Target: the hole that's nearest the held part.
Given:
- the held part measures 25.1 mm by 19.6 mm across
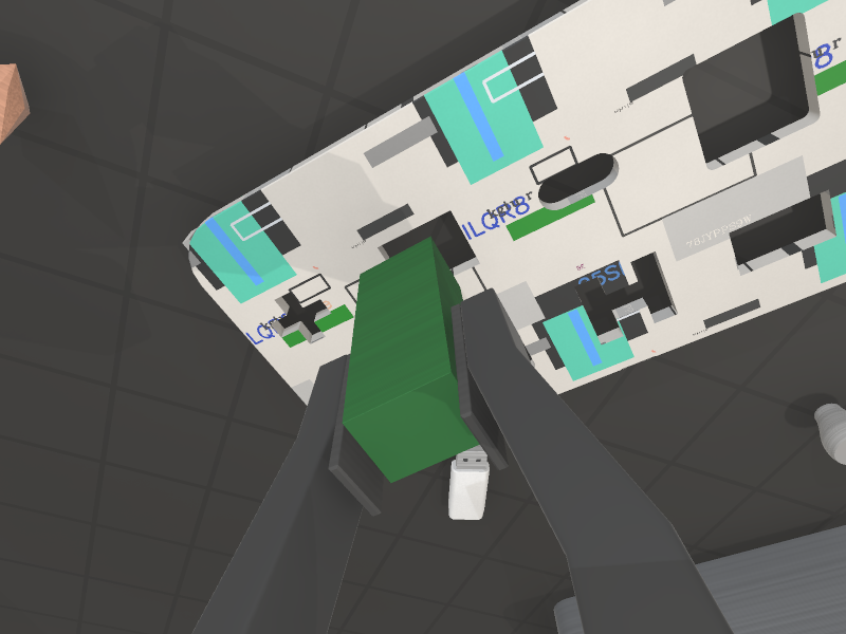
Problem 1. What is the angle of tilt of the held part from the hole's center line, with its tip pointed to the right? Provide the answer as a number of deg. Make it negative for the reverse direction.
-2

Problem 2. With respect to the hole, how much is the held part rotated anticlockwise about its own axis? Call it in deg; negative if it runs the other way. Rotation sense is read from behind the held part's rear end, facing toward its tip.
0

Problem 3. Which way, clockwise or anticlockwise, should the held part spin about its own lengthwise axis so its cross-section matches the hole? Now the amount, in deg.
0 degrees

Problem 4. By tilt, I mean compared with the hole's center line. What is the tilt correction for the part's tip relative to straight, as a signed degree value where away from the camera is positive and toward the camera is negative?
-4°

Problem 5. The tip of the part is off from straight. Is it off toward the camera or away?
away

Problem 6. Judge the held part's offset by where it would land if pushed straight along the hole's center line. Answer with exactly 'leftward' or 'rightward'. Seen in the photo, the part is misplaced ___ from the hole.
leftward

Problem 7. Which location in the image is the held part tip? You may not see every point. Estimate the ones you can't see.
(410, 280)

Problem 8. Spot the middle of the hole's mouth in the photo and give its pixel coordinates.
(429, 255)

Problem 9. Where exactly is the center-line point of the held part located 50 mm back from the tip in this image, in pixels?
(415, 371)

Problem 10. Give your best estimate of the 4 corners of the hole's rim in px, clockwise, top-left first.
(377, 247), (450, 210), (480, 263), (409, 296)

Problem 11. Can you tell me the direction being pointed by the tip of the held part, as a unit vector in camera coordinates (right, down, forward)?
[-0.04, -0.50, 0.87]

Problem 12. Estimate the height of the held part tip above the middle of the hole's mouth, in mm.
16.9 mm

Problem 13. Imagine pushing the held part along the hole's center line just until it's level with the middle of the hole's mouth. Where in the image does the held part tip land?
(411, 255)

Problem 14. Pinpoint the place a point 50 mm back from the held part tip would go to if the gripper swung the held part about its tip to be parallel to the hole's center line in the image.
(408, 382)

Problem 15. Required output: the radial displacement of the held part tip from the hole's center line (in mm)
6.1 mm
